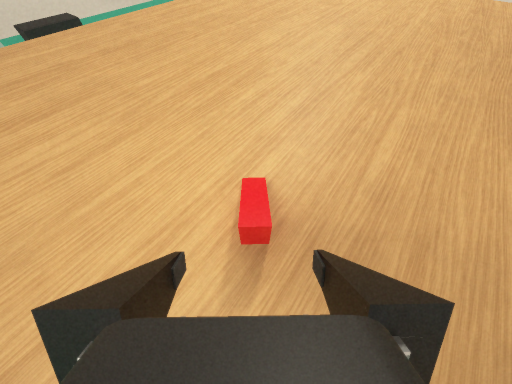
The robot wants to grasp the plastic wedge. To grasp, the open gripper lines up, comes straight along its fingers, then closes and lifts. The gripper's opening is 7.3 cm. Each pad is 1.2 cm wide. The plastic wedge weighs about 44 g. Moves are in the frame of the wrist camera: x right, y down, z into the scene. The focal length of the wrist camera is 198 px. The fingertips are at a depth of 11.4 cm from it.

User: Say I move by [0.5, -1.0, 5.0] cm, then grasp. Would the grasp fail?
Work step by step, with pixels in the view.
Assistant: Open fingertips: [213, 227] and [301, 226]
Their height above the table: 3.6 cm
Way in: clear.
The fingers overlap it by 0.4 cm from their tips.
Width at the pads: 2.6 cm
Once gripped, the pads press on it head-on.
Weight: about 44 g
Center of mass: [254, 211]
The pads can hold that.
Answer: No.
